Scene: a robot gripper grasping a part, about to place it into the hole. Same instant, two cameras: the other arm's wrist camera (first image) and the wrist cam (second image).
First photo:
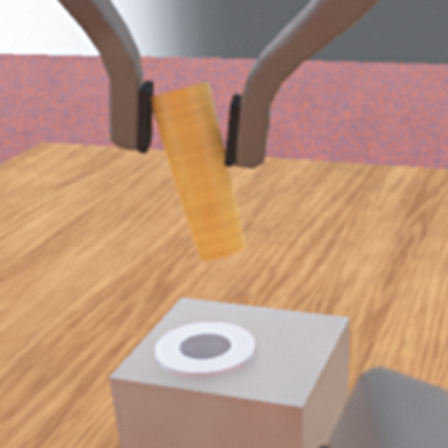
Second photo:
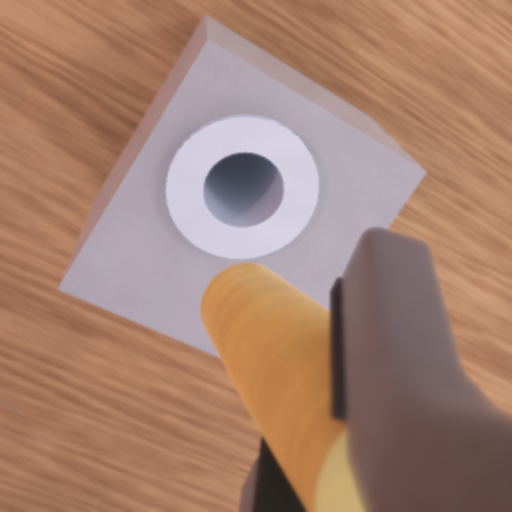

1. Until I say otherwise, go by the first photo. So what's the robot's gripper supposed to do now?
Tilt the part's rear end 10.8 degrees right and 13.2 degrees closer to the camera, pivoting on its tip. Shift the part 7.1 mm left and 1.3 mm farther from the camera. Then push it straight in.
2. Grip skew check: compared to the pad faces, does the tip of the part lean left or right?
Right
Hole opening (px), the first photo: (205, 346)
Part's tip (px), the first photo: (223, 253)
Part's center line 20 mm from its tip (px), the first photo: (203, 179)
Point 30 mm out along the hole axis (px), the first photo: (196, 248)
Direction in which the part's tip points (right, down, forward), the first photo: [0.25, 0.91, 0.32]
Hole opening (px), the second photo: (244, 190)
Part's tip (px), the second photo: (242, 303)
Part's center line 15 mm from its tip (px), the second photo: (279, 345)
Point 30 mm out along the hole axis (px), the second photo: (258, 265)
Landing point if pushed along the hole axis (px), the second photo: (232, 224)
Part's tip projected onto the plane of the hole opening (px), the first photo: (229, 346)
